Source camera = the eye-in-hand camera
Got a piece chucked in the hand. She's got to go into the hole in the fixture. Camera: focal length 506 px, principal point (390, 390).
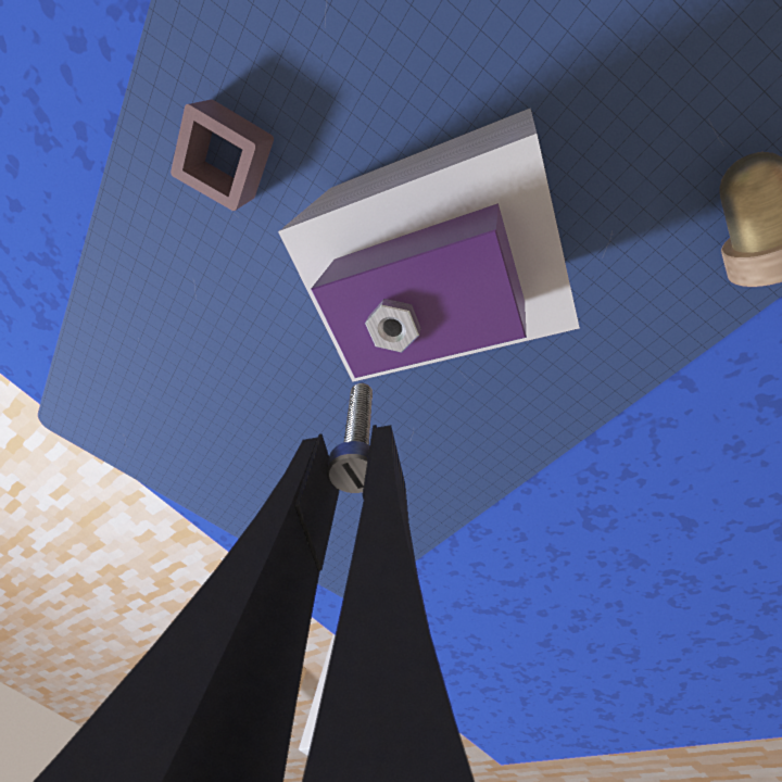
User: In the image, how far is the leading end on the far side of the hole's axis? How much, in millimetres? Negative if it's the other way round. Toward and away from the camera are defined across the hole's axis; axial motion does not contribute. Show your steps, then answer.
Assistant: Leading end at (361, 391), hole at (391, 329)
Gap along the axis ≈ 37.8 mm
Pushed straight in, it lands at (389, 326)
Its miss has a component of 2.5 px nearer to the camera
Scale that way ≈ 2.67 px/mm
Offset = 2.5 / 2.67 = 0.9 mm
Answer: -0.9
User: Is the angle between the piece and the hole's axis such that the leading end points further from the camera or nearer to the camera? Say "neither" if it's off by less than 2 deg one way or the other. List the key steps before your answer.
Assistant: Leading end at (361, 391)
30 mm back along its center line: (353, 468)
If it were straight, that would be at (328, 469)
The difference has a component of 8.2 px nearer to the camera
At about 3.2 px/mm, that's 8.2 / 3.2 = 2.6 mm
Its tail end leans asin(2.6 / 30) = 5° that way, so its leading end points further from the camera
Answer: Further
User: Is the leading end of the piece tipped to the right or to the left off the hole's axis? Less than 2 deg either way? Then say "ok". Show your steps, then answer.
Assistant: Leading end at (361, 391)
30 mm back along its center line: (353, 468)
If it were straight, that would be at (328, 469)
The difference has a component of 22.7 px to the right
At about 4.6 px/mm, that's 22.7 / 4.6 = 4.9 mm
Its tail end leans asin(4.9 / 30) = 9° that way, so its leading end points to the left
Answer: Left
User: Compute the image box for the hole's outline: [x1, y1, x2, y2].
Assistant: [381, 320, 401, 338]
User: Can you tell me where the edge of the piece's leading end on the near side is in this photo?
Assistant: (365, 383)
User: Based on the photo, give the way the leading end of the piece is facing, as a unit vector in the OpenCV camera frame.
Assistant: [0.01, -0.56, 0.83]
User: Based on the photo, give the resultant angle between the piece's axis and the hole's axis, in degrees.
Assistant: 11
